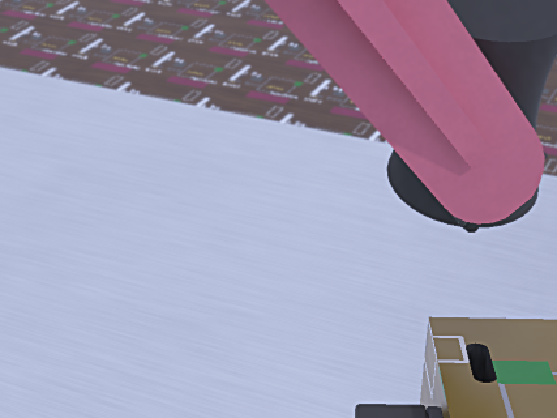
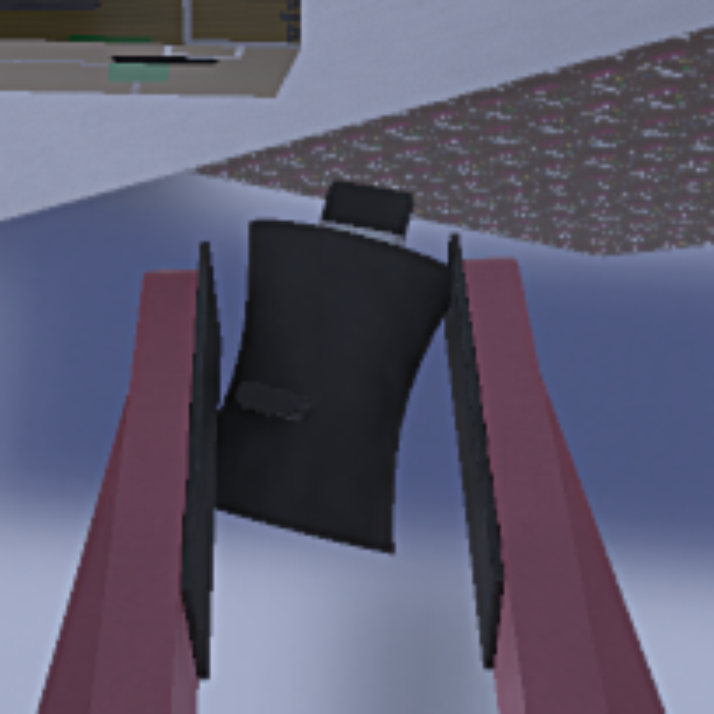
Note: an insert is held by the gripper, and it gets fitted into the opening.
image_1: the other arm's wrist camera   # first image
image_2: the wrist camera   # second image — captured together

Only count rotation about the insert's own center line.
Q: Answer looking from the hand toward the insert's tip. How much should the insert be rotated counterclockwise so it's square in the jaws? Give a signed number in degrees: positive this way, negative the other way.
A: -22

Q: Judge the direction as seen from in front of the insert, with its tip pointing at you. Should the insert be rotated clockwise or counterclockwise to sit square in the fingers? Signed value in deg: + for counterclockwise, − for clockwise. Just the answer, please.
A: 22

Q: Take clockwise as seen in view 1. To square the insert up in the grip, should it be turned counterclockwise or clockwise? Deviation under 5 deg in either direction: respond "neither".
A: Clockwise

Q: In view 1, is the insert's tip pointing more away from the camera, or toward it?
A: Away

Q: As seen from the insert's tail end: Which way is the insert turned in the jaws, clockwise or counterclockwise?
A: Counterclockwise
